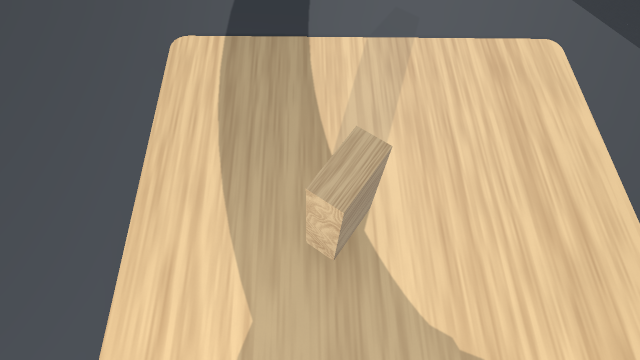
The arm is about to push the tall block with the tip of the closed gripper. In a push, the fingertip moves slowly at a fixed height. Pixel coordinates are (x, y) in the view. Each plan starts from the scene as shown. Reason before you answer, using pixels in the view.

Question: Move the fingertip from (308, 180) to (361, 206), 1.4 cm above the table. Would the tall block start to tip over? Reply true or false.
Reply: Center of mass: (343, 200)
The push is 1.4 cm up, and the edge of the base is 1.2 cm past the center of mass.
Tipping takes table friction over about 0.9, and most tables have less.
Answer: false

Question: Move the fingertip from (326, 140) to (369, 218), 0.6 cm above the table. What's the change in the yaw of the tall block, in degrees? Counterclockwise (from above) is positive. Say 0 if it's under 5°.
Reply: Center of mass: (343, 200)
Looking along the push, its line passes 1.9 cm left of the center of mass.
Pushing on the left turns it clockwise.
Answer: -39
